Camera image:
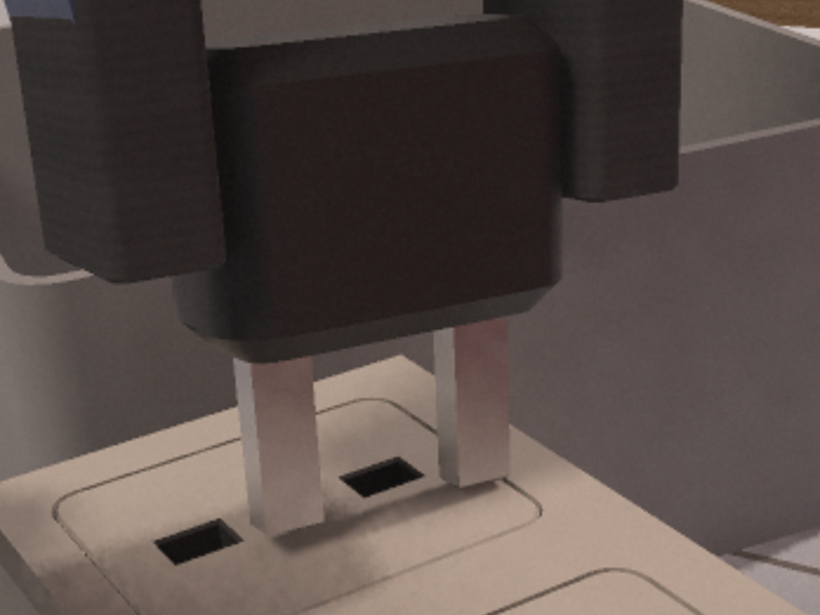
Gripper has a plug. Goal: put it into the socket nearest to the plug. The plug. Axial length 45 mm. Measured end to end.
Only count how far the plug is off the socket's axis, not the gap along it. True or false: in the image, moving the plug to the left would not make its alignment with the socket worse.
True
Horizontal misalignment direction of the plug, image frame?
right
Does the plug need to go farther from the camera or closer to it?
Farther from the camera, by 2.6 mm.
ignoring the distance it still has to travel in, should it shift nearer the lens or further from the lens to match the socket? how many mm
further from the lens, 2.6 mm
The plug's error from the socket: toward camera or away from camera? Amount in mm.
Toward camera, 2.6 mm.
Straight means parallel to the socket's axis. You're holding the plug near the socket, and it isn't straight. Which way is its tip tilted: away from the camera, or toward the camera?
toward
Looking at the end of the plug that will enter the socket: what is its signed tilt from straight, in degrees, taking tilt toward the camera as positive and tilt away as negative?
10°
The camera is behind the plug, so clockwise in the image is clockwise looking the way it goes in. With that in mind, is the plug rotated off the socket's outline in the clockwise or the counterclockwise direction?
It's rotated off in the clockwise direction.
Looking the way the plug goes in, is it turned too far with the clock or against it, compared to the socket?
With it
